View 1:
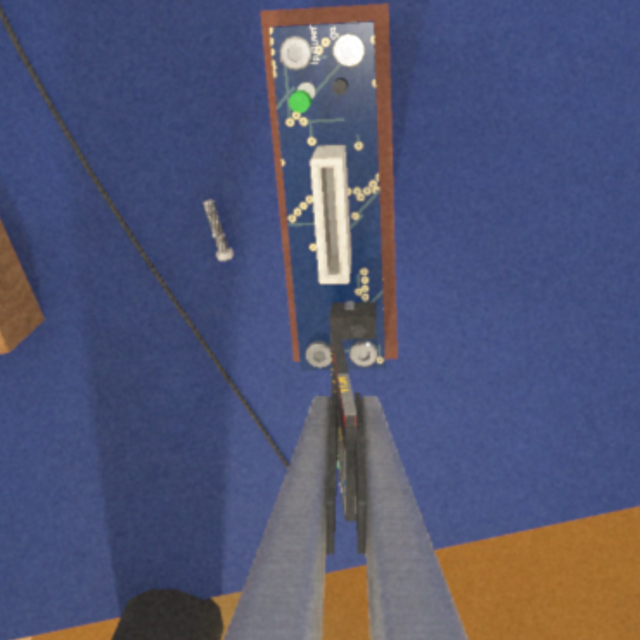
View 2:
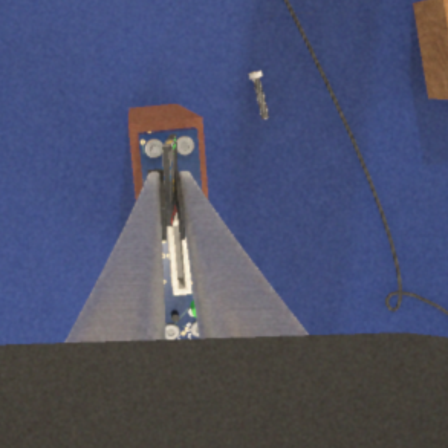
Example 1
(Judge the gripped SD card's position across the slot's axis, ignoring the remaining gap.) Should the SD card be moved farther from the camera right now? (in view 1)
No
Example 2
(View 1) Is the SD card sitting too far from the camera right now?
Yes
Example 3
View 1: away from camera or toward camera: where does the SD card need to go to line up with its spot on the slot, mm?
toward camera, 34.1 mm
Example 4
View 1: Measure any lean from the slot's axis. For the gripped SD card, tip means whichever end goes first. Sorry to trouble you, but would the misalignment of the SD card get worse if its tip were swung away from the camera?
Yes
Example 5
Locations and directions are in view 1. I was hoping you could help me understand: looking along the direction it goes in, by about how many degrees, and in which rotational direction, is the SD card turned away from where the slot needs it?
3° clockwise
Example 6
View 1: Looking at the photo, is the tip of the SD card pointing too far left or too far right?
It's pointing too far left.
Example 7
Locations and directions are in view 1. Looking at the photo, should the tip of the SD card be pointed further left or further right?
It should be pointed further right.
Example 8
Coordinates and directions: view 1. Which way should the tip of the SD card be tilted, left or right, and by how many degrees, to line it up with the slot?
Right, 8 degrees
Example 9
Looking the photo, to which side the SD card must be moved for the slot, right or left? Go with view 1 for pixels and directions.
Left
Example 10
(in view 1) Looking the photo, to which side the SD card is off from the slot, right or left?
Right
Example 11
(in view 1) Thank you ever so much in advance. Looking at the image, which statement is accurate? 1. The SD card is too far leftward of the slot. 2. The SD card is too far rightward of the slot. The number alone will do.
2
